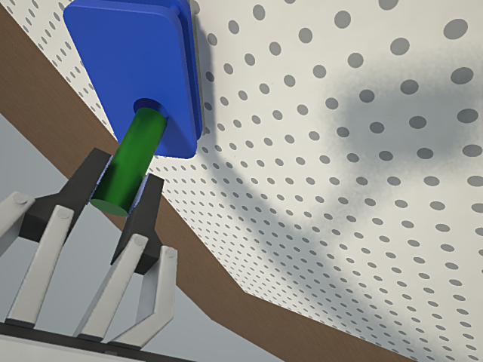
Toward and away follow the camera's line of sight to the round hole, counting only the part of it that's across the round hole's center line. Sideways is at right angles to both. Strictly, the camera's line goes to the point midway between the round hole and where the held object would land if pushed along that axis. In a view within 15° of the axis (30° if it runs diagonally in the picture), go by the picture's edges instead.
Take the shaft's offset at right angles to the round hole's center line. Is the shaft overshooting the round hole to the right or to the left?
right

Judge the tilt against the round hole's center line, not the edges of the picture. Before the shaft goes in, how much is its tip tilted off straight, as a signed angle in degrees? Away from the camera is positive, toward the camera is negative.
-8°
